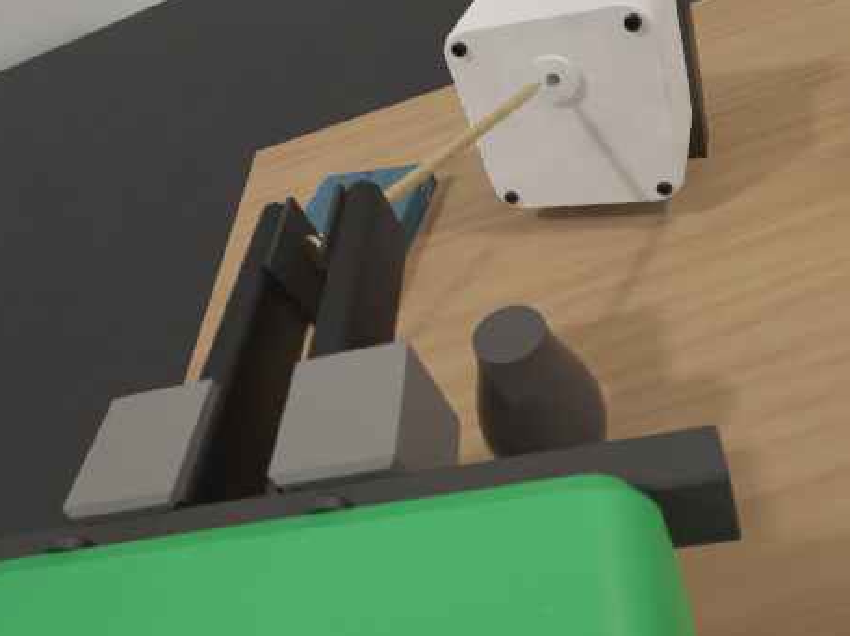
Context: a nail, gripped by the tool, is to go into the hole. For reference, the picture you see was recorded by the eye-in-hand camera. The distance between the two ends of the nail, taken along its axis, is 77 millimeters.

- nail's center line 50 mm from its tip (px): (410, 181)
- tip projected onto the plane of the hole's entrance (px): (543, 76)
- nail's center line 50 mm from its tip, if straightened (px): (482, 208)
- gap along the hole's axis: 3 mm
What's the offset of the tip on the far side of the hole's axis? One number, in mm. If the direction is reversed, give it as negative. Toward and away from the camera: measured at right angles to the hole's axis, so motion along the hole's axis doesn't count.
0
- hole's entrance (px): (553, 80)
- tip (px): (540, 83)
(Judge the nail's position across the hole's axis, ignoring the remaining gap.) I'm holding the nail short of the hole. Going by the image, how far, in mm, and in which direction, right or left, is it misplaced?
3 mm, left
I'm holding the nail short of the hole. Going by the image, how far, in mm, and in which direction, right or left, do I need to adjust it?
3 mm, right
